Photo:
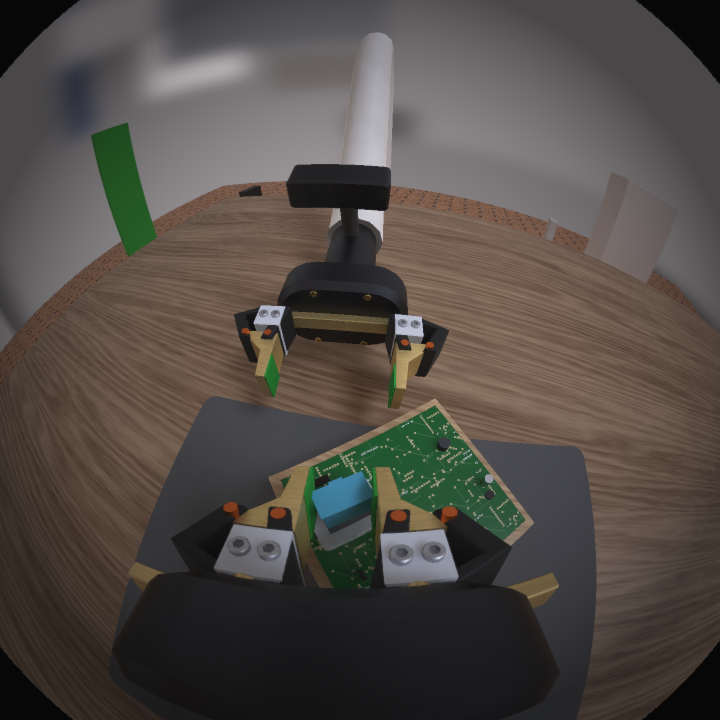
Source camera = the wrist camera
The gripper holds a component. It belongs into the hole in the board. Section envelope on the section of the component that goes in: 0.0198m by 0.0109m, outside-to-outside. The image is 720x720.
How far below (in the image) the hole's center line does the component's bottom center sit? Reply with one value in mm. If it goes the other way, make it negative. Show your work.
Bottom at (344, 508), hole at (345, 512)
Gap along the axis ≈ 3.7 mm
Pushed straight in, it lands at (344, 510)
Its miss has a component of 2.2 px toward the top of the picture
Scale that way ≈ 2.16 px/mm
Offset = 2.2 / 2.16 = 1.0 mm
Final answer: -1.0
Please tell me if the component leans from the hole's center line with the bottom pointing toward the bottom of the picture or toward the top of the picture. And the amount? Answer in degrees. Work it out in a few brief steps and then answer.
Bottom at (344, 508)
10 mm back along its center line: (343, 502)
If it were straight, that would be at (343, 503)
The difference has a component of 1.5 px toward the top of the picture
At about 2.39 px/mm, that's 1.5 / 2.39 = 0.6 mm
Its top leans asin(0.6 / 10) = 3° that way, so its bottom points toward the bottom of the picture
Final answer: down, 3 degrees
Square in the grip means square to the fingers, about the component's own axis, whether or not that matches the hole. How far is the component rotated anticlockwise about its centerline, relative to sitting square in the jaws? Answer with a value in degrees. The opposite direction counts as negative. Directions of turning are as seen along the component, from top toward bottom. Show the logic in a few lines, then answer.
Across its bottom, its midline runs from (322, 517) to (365, 499)
Square in the fingers, that would run from (320, 508) to (367, 508)
So it's rolled about 26° anticlockwise
Final answer: 26
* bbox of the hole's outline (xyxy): [318, 491, 373, 534]
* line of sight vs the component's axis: 16 degrees
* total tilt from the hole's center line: 4 degrees
